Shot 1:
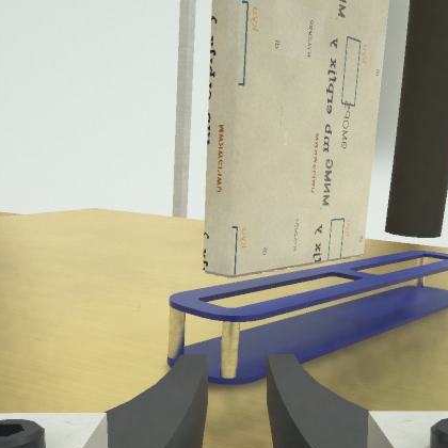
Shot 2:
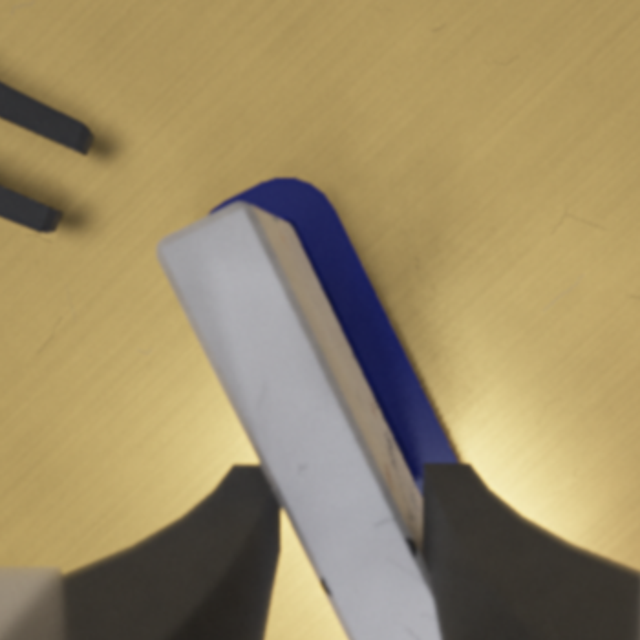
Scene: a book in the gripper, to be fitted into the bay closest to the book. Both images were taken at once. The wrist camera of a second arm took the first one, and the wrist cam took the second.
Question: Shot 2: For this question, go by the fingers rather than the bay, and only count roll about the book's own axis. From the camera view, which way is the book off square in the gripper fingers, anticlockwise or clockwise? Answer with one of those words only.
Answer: anticlockwise

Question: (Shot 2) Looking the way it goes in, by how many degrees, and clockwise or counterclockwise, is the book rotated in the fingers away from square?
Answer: It's rotated 25.2° counterclockwise away from square.
